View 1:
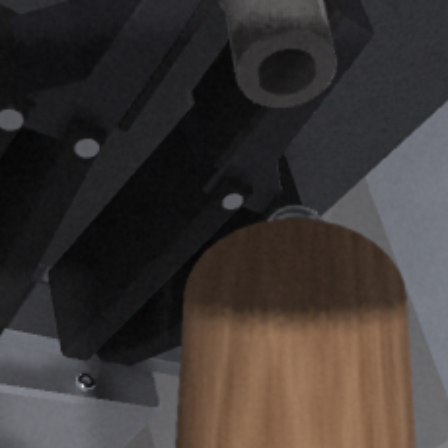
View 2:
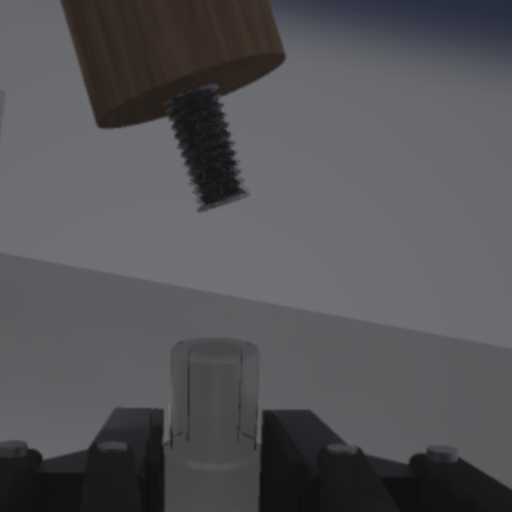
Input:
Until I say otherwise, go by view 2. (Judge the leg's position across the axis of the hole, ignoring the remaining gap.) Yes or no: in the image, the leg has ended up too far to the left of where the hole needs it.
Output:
No

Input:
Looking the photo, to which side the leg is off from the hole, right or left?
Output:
Right

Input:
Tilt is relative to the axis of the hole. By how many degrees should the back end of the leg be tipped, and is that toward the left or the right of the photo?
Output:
19°, toward the right.

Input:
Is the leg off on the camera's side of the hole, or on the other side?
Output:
the camera's side

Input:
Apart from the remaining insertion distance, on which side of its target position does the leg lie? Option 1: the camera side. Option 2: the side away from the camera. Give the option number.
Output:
1

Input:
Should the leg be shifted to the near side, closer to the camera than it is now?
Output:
No

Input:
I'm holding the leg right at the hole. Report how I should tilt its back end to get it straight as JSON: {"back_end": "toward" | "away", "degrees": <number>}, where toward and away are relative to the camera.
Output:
{"back_end": "toward", "degrees": 7}
